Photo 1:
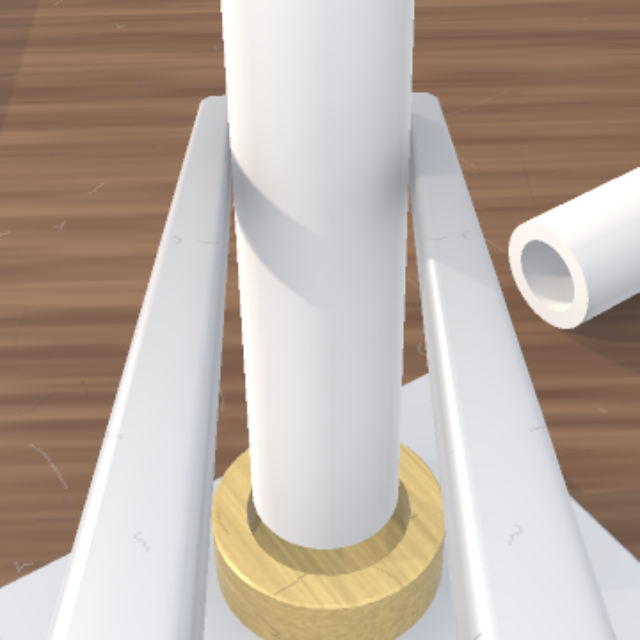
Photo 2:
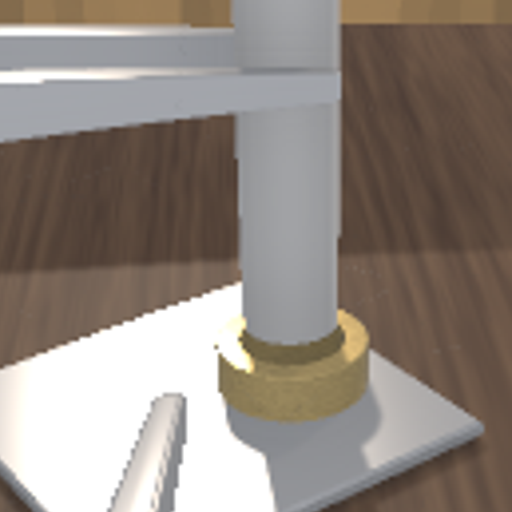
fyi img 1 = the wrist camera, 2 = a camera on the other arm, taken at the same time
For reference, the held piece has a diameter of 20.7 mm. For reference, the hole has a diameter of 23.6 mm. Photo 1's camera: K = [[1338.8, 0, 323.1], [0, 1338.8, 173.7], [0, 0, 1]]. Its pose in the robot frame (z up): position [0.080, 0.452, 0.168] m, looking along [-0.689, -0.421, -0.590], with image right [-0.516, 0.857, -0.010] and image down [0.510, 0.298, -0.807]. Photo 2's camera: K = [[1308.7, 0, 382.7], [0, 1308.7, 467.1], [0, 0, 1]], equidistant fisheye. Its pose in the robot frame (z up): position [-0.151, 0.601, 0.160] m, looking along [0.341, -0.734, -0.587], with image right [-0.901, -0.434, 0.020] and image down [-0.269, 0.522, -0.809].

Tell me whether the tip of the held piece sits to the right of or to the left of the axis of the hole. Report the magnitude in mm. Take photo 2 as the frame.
Left, 0.2 mm

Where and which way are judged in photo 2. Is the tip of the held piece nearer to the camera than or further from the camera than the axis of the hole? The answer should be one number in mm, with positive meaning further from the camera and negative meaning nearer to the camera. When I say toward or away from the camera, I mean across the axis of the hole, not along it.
0.4

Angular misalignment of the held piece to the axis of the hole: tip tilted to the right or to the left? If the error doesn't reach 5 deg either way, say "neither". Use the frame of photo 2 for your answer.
neither
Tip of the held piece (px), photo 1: (325, 489)
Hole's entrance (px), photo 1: (328, 507)
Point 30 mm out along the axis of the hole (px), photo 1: (326, 355)
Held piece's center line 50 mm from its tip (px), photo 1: (321, 211)
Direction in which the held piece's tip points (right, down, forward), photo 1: [0.01, 0.81, 0.59]
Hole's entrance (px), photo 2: (291, 337)
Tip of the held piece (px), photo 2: (290, 320)
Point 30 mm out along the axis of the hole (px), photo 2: (289, 213)
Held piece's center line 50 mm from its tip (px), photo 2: (287, 104)
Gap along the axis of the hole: 4.0 mm
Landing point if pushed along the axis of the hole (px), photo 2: (290, 336)
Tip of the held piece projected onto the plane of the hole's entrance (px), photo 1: (325, 508)

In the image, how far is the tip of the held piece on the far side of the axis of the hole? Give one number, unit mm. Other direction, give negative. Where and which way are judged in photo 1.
-0.2

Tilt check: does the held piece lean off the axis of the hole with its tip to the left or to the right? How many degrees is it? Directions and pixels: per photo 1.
0 deg
